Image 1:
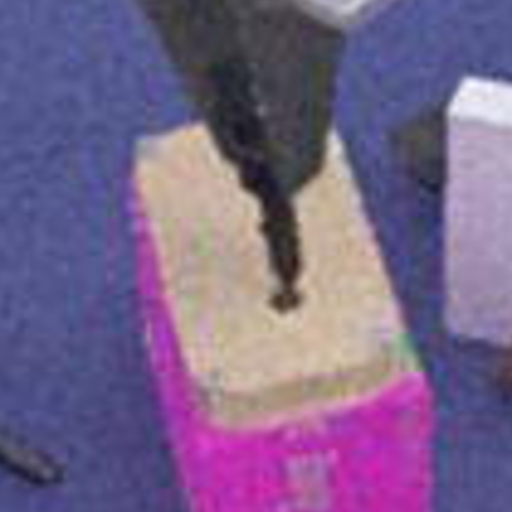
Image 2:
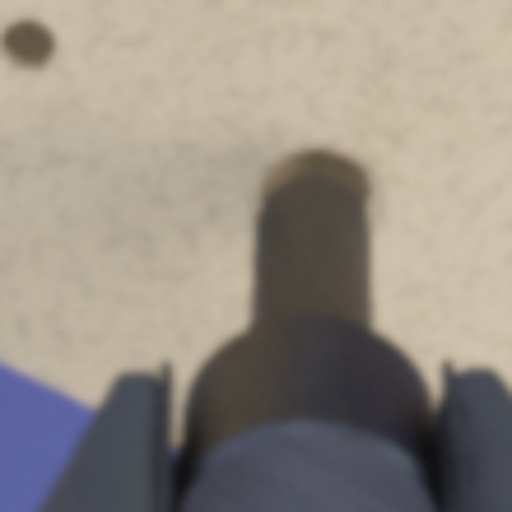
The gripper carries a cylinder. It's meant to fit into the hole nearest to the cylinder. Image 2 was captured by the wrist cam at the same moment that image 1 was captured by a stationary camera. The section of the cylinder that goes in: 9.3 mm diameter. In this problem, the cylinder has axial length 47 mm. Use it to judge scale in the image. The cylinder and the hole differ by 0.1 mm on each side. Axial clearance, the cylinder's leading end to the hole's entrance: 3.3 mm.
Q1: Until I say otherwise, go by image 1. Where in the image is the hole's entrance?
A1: (285, 297)

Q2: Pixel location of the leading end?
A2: (289, 282)

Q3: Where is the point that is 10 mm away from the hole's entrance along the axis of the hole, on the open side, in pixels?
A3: (279, 270)

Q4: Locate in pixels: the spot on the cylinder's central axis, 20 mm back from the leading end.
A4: (279, 221)

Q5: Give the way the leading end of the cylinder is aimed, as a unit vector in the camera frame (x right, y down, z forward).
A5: [0.10, 0.72, 0.69]

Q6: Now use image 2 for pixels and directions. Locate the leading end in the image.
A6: (313, 197)

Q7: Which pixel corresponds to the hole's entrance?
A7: (316, 203)

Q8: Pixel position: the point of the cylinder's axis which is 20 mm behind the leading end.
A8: (311, 321)

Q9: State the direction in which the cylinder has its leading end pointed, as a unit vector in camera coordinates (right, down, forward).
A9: [0.04, -0.43, 0.90]

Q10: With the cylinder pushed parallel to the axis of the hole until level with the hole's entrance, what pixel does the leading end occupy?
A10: (311, 175)

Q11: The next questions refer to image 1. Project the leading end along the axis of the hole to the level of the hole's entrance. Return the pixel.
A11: (291, 290)

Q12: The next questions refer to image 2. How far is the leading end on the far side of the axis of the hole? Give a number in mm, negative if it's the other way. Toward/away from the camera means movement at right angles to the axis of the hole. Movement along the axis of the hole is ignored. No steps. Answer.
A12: -3

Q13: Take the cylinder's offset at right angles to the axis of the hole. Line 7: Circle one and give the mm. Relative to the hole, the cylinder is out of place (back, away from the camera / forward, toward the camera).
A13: Forward, toward the camera, 3 mm

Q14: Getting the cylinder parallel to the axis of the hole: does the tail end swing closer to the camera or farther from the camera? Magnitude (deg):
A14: 5° farther

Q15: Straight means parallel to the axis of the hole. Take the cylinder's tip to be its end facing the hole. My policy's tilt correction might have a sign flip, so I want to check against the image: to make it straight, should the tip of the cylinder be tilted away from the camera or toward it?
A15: The tip should be tilted toward the camera.

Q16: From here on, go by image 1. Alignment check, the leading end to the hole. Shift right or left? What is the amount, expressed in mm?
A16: 2 mm left

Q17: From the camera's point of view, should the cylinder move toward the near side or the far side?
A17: Toward the near side.

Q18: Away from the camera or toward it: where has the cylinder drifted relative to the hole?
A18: Away from it
